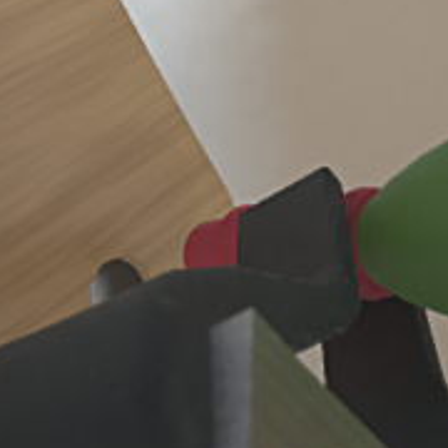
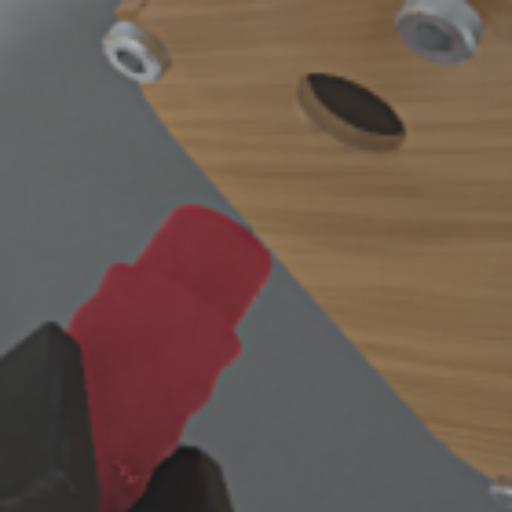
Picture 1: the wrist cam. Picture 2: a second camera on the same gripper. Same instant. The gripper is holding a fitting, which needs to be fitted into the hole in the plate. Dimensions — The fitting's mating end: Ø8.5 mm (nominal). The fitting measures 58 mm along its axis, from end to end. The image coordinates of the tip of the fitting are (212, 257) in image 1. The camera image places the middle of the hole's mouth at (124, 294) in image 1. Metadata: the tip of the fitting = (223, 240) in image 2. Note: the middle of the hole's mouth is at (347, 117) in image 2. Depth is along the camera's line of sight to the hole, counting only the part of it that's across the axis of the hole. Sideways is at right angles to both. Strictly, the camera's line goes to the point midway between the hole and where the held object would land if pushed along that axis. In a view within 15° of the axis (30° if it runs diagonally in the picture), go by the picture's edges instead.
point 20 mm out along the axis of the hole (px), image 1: (240, 293)
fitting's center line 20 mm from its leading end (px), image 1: (348, 245)
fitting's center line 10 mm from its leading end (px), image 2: (145, 350)
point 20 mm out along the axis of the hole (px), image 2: (202, 344)
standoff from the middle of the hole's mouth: 11 mm
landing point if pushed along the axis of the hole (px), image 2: (296, 128)
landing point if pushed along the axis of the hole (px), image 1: (153, 260)
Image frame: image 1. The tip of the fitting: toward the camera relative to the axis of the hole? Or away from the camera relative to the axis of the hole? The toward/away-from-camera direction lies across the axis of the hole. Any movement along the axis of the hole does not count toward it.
away
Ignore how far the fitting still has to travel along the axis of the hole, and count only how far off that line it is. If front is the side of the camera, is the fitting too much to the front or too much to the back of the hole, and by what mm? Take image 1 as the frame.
Too much to the back, 4 mm.
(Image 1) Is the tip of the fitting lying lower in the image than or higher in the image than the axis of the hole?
higher
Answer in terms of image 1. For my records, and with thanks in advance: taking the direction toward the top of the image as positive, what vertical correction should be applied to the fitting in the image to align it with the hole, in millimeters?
-4 mm
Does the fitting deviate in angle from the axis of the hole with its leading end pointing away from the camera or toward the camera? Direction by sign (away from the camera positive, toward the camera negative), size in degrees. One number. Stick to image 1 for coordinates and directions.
-0.2
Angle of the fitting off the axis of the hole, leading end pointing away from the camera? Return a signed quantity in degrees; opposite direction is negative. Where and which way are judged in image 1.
-0.2
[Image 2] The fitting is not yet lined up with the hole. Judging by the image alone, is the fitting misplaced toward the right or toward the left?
Toward the left
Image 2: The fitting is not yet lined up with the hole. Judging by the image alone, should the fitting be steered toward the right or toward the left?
Toward the right
